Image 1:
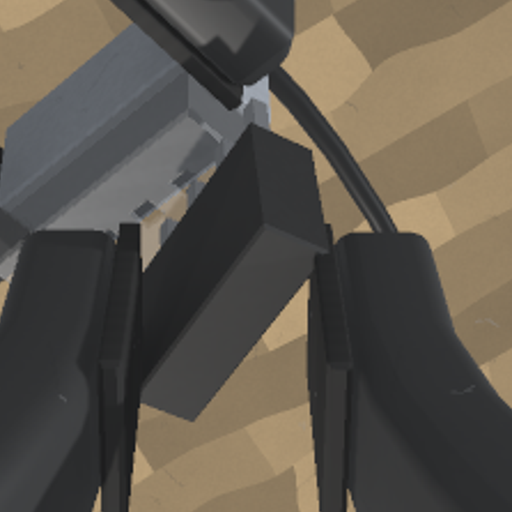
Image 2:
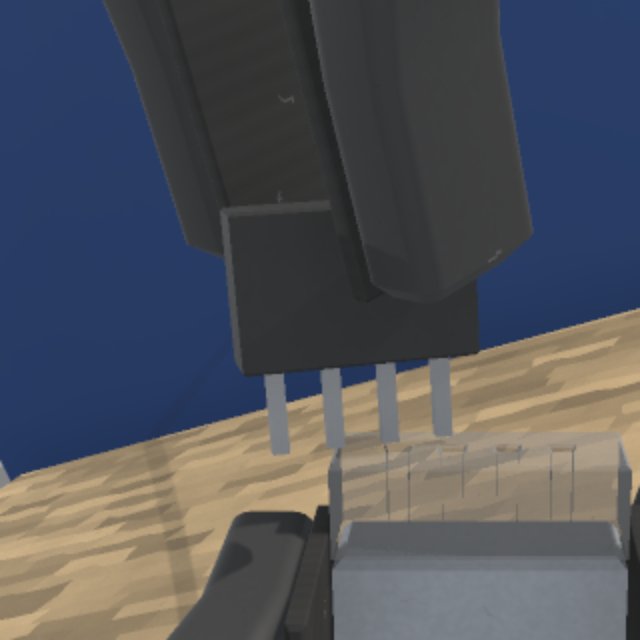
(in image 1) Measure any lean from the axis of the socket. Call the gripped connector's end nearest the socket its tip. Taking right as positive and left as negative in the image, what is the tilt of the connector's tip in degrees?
-2.3°
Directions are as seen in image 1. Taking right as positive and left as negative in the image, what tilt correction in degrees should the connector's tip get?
2.3°
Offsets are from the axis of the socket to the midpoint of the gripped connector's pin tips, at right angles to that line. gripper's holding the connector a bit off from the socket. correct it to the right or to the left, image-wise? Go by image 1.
to the left
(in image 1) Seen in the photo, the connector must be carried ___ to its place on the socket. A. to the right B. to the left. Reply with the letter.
B
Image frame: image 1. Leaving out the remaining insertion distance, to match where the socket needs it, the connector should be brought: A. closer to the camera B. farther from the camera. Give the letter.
B
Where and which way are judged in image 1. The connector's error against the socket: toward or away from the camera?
Toward
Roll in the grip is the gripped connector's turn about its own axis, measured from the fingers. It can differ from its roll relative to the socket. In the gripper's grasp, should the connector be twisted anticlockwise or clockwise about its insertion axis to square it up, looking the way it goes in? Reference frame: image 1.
Anticlockwise
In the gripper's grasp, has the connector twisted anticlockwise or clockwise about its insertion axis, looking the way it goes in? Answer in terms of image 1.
Clockwise
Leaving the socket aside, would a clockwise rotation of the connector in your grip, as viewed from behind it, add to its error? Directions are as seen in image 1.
Yes
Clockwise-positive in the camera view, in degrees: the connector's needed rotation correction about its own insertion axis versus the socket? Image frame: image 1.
16.2°
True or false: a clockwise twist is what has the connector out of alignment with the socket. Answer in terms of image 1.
False
